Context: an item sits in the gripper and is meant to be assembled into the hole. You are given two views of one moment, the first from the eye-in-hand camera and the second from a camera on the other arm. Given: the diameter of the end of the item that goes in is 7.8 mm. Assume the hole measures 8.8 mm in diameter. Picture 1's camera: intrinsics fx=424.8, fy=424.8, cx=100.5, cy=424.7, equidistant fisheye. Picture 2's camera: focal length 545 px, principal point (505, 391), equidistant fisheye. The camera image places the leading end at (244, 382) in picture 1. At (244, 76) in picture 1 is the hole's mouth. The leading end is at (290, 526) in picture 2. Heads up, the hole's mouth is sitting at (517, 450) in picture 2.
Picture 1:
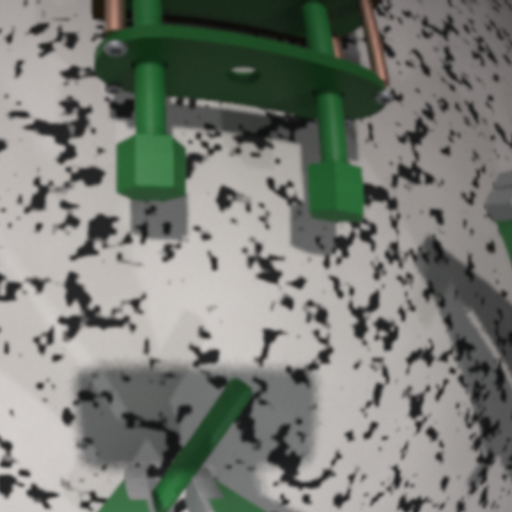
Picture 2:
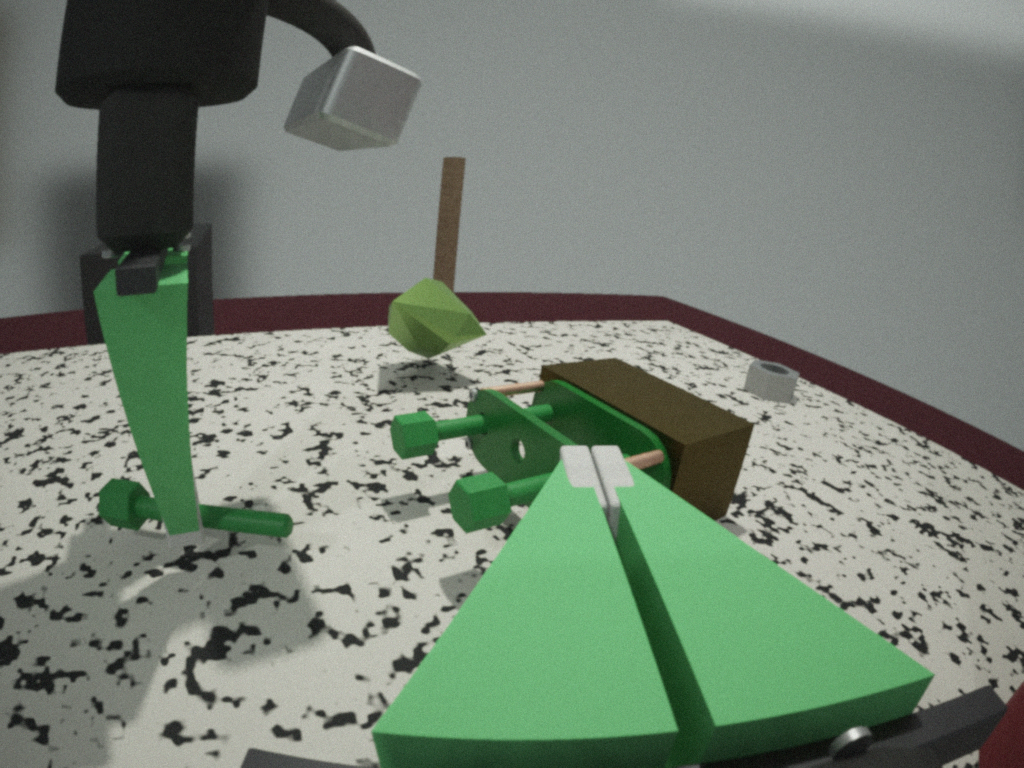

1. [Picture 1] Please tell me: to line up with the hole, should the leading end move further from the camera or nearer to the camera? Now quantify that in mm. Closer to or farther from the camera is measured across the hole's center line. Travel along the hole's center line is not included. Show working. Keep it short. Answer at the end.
Picture 1: leading end at (244, 382), hole at (244, 76)
Picture 2: leading end at (290, 526), hole at (517, 450)
Let g be the gap along the axis, d the offset away from picture 1's camera, and s the offset to the right in picture 1
s ≈ 0.0 mm
In picture 1 it looks 80.0 mm out along the axis: 0.86 g + 0.5 d = 80.0
In picture 2 it looks 10.1 mm across the axis (down is positive): 0.97 d + 0.23 s = 10.1
Solving: g = 87.0 mm, d = 10.4 mm
So: 10.4 mm nearer

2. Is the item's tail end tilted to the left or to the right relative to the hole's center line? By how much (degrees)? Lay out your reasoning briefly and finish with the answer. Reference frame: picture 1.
Leading end at (244, 382)
30 mm back along its center line: (186, 465)
If it were straight, that would be at (234, 479)
The difference has a component of 48.4 px to the left
At about 3.28 px/mm, that's 48.4 / 3.28 = 14.8 mm
Its tail end leans asin(14.8 / 30) = 30° that way, so its leading end points to the right
So: 30 deg left

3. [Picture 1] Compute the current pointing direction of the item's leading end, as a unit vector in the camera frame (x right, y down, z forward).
[0.51, -0.81, -0.30]

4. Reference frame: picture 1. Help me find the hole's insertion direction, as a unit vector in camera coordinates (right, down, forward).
[0.00, -0.96, -0.29]

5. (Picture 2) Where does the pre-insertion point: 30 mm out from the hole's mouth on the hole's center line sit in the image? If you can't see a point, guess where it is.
(445, 465)

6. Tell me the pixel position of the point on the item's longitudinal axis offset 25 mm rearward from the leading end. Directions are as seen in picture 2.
(221, 518)

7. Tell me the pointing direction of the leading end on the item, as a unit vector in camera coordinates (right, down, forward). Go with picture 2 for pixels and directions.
[1.00, 0.05, 0.05]

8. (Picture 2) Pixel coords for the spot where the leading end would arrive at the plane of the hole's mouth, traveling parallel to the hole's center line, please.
(519, 477)

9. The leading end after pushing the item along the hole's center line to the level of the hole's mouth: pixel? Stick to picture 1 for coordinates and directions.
(245, 92)
